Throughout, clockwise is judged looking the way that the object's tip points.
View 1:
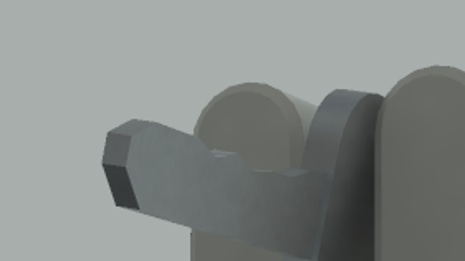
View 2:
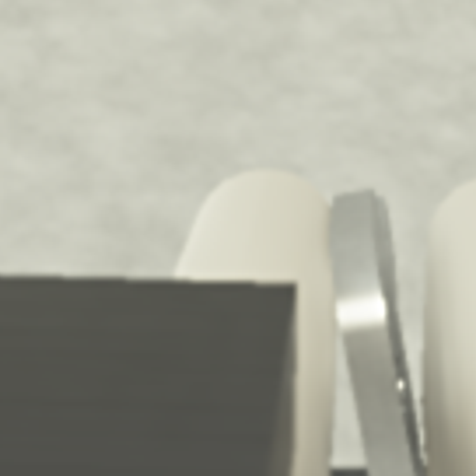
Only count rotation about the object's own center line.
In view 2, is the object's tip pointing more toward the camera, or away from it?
away
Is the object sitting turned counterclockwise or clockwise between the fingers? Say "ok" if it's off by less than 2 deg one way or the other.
counterclockwise
